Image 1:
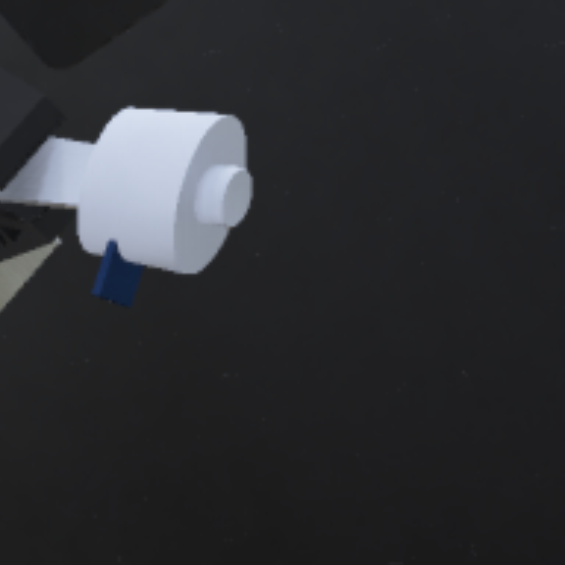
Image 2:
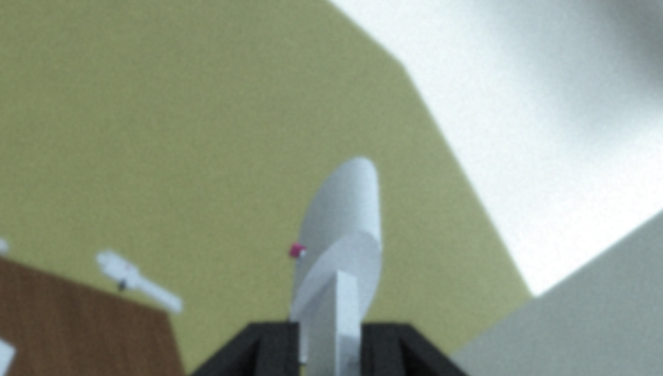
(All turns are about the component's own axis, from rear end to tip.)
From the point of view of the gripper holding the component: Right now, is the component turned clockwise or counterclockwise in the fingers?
Clockwise
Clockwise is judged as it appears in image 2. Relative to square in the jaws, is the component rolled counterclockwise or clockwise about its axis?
Clockwise
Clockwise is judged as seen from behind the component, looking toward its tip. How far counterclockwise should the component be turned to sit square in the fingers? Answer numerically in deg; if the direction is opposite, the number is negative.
23
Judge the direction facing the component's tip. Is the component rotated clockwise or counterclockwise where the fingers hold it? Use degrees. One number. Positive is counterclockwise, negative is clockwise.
23
